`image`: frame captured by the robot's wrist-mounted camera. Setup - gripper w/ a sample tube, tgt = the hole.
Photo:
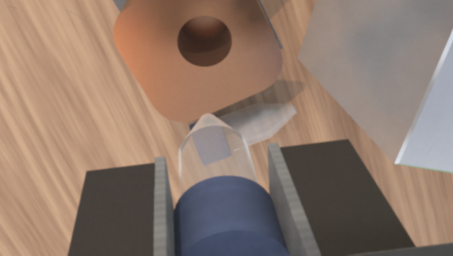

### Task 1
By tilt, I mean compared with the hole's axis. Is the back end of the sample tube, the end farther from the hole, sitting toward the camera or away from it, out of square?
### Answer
Away from it
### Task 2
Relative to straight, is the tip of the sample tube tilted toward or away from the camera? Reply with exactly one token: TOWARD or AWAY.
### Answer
TOWARD
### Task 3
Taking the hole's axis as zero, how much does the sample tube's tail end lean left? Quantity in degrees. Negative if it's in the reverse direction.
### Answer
-4
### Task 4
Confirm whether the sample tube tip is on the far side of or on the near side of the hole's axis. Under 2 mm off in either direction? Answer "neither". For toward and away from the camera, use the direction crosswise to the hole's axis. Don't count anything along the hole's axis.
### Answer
far side
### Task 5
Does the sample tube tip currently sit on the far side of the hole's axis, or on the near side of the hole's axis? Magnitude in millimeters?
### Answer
8.2 mm to the far side
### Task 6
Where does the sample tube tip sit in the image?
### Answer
(207, 120)
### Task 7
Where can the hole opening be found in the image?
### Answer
(204, 41)
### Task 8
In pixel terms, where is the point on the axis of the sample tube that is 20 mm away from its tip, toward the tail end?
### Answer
(217, 180)
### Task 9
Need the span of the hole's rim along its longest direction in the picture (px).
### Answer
55
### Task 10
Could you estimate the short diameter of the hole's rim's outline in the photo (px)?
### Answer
51
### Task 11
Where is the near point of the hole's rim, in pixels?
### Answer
(203, 15)
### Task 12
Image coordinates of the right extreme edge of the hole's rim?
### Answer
(232, 41)
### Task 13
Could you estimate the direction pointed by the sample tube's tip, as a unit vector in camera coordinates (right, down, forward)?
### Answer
[-0.05, -0.45, 0.89]
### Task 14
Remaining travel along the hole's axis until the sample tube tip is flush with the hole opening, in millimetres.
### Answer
27.0 mm
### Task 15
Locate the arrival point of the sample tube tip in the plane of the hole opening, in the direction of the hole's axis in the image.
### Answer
(206, 69)
